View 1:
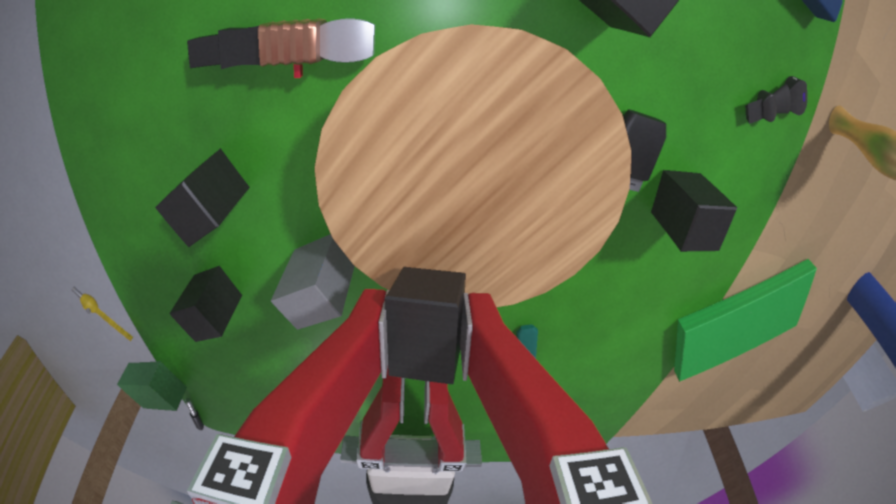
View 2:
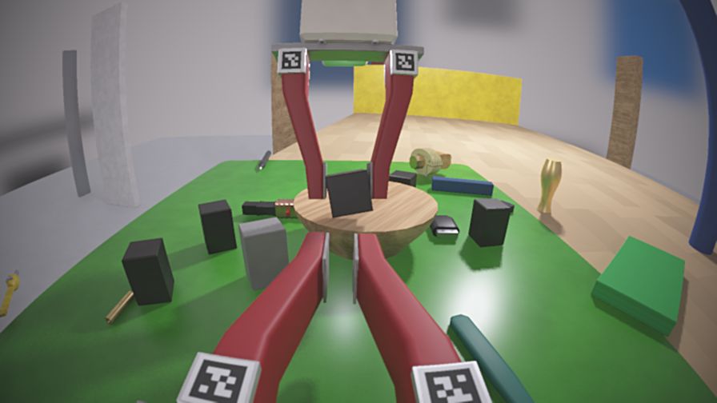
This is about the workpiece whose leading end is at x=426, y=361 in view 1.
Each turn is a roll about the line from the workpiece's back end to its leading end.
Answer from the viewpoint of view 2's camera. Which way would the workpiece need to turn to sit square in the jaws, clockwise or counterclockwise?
Clockwise

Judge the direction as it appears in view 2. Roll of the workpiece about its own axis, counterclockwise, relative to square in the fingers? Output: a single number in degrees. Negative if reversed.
10

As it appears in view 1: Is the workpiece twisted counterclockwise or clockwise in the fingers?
Clockwise

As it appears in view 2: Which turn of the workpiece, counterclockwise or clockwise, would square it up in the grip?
Clockwise
